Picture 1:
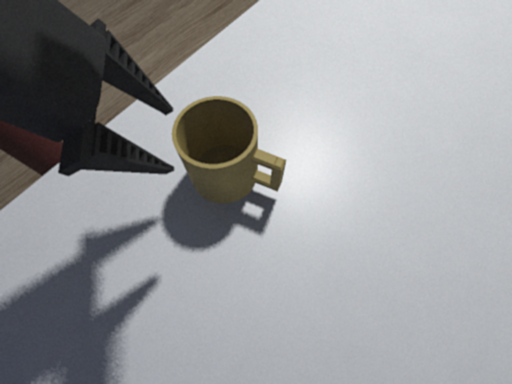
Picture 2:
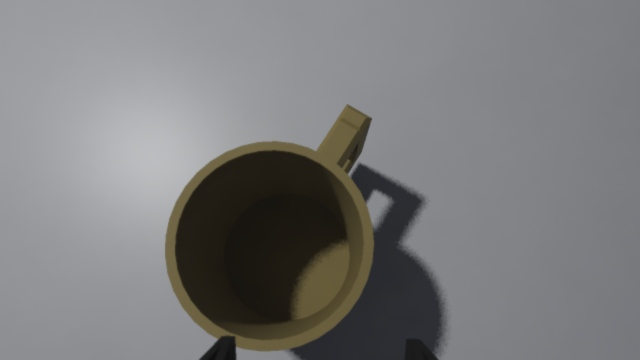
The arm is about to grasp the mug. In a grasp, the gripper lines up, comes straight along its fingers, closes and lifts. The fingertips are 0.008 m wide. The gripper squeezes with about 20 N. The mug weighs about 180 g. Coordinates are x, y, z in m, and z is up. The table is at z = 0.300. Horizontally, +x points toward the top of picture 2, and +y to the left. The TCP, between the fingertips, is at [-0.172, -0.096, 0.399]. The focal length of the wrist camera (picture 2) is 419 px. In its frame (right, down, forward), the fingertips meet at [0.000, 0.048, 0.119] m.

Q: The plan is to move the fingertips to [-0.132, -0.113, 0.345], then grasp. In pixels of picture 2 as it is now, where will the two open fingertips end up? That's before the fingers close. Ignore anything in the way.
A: [304, 230] and [415, 232]

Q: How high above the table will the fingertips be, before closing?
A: 0.045 m

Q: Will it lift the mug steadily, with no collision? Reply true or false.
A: true
